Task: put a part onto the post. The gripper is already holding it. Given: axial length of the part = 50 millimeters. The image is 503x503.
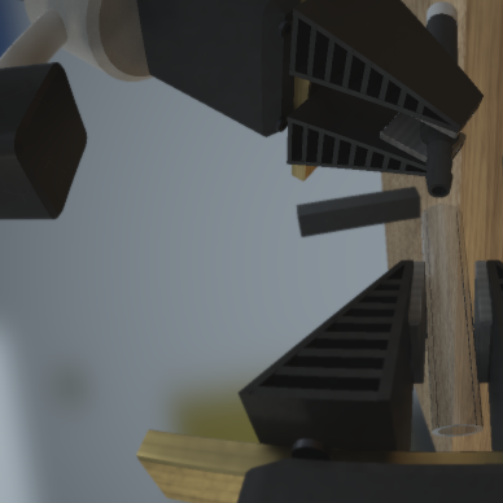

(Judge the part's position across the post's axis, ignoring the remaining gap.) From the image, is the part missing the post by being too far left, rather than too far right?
No

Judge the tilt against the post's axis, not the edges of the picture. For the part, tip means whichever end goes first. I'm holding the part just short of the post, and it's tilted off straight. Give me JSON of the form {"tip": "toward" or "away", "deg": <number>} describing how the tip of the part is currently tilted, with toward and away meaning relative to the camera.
{"tip": "away", "deg": 2.1}

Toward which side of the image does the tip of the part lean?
Left

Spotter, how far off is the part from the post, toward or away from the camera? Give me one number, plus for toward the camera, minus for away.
-1.4 mm

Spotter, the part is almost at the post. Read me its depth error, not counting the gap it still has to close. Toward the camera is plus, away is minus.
-1.4 mm
